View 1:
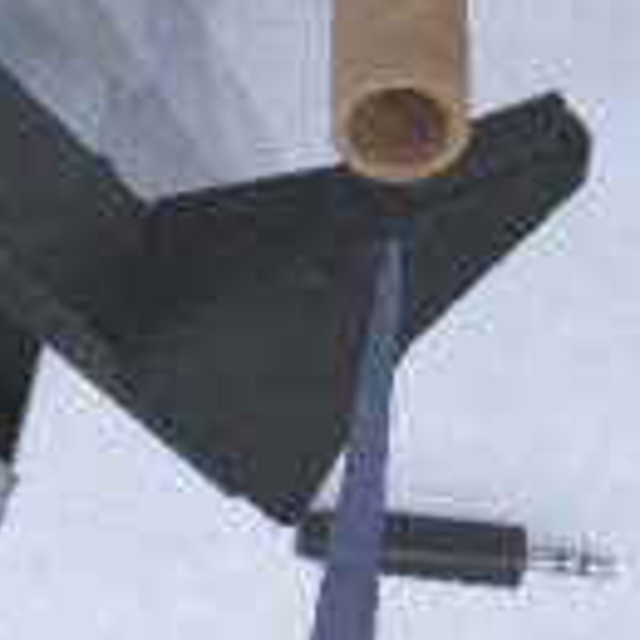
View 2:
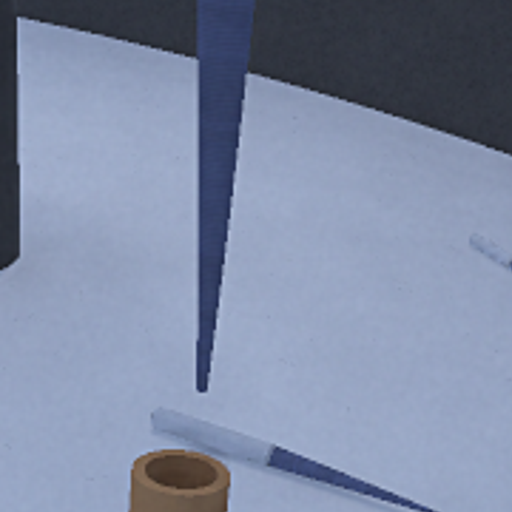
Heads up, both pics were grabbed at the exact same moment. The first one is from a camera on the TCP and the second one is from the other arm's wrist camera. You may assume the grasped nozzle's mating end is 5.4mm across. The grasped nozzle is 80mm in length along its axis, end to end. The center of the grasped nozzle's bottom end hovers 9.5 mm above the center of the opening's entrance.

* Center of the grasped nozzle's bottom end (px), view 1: (394, 246)
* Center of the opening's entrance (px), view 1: (399, 128)
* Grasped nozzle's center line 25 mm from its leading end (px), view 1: (354, 548)
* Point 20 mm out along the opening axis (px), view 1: (399, 348)
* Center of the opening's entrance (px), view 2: (181, 471)
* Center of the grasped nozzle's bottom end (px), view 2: (201, 389)
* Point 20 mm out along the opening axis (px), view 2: (197, 281)
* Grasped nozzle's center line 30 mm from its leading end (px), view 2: (221, 85)
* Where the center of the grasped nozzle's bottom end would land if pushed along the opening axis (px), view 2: (193, 477)
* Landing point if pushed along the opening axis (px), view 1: (394, 145)
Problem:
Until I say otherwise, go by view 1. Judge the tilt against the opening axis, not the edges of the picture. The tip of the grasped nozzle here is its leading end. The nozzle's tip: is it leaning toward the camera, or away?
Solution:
toward
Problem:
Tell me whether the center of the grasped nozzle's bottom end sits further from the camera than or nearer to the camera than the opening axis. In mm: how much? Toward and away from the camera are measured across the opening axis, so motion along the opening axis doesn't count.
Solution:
Further, 1.6 mm
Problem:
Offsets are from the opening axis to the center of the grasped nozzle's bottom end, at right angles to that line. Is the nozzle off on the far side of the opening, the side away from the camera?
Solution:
Yes
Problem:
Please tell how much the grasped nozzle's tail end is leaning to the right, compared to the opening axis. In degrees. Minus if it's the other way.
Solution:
-6
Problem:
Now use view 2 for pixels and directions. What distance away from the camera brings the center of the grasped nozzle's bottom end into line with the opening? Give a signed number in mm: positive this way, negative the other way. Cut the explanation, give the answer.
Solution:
1.0
